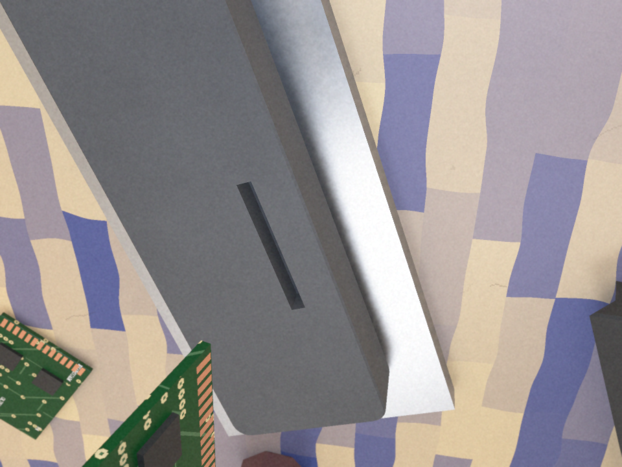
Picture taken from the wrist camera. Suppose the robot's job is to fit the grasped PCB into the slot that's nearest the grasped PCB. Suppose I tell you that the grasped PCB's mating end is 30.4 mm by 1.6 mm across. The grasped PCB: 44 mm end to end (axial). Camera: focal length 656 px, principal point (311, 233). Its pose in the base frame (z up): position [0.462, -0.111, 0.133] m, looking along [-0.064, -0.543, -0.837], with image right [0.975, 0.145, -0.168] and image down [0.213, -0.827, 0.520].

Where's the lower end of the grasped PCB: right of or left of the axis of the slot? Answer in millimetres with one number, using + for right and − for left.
0.9

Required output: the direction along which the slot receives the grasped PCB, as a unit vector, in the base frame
[0.00, 0.00, -1.00]

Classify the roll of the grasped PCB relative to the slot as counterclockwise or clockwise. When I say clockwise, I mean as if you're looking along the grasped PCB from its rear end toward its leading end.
clockwise

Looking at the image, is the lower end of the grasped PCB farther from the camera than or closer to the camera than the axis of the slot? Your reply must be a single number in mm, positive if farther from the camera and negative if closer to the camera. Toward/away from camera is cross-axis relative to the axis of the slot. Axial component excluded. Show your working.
Leading end at (210, 420), slot at (272, 249)
Gap along the axis ≈ 45.7 mm
Pushed straight in, it lands at (274, 255)
Its miss has a component of 4.5 px farther from the camera
Scale that way ≈ 3.87 px/mm
Offset = 4.5 / 3.87 = 1.2 mm
So: 1.2

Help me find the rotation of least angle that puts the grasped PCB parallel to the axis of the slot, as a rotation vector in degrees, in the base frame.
[1, 14, 0]

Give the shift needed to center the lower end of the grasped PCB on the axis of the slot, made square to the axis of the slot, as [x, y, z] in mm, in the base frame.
[-0.7, 1.3, 0.0]

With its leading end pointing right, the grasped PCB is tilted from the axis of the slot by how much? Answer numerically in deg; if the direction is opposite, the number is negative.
14

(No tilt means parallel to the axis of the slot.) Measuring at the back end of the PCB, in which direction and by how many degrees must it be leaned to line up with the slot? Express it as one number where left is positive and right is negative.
-14°

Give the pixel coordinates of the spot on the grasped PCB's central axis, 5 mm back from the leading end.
(192, 442)

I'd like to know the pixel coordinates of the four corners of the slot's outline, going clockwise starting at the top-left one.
(236, 184), (251, 181), (305, 307), (291, 310)

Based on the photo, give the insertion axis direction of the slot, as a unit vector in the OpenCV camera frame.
[0.17, -0.52, 0.84]
